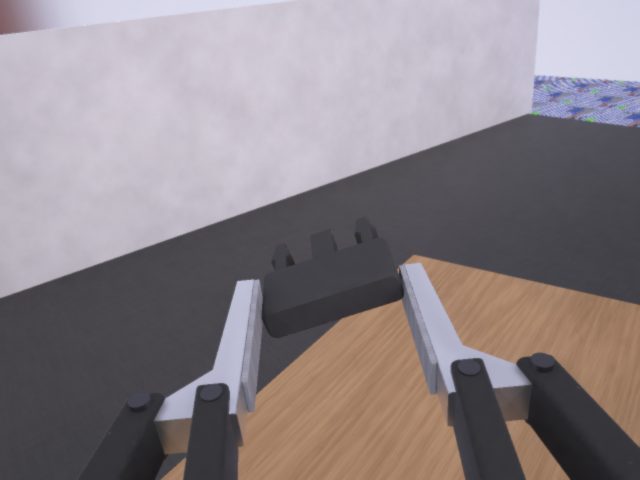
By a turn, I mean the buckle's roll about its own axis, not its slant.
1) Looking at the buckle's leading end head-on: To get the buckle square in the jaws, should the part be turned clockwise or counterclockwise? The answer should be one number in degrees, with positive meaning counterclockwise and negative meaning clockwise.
13.4
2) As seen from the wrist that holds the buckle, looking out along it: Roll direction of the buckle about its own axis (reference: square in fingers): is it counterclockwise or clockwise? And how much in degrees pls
Counterclockwise, 13.4°
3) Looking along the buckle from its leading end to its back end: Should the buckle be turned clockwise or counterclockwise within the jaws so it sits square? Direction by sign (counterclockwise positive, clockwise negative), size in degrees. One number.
13.4
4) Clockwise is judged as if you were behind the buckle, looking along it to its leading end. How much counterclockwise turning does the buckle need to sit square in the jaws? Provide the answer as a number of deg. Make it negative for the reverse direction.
-13.4
